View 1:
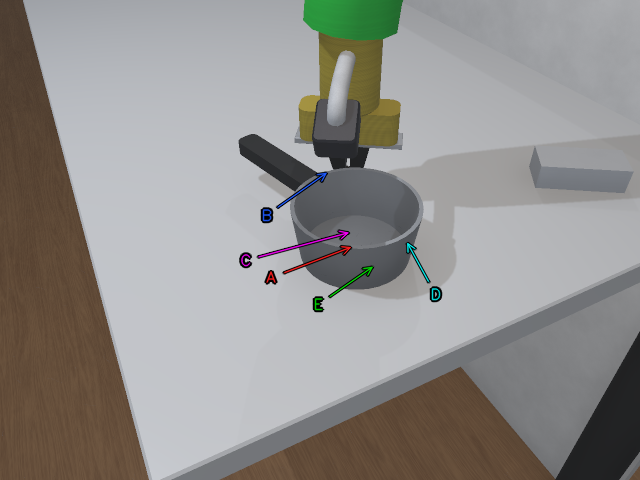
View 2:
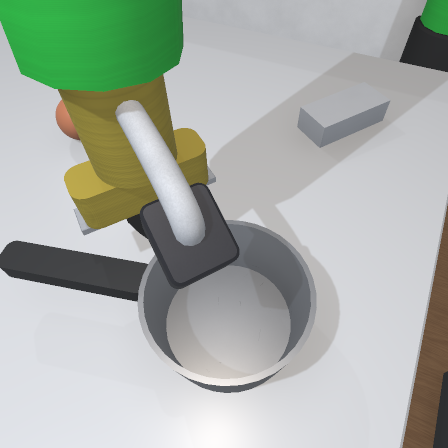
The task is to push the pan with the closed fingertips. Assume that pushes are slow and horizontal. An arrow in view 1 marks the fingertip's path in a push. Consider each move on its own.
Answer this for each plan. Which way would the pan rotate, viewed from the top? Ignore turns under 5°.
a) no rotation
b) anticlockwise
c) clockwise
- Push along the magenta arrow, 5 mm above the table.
c
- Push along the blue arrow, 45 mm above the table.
c
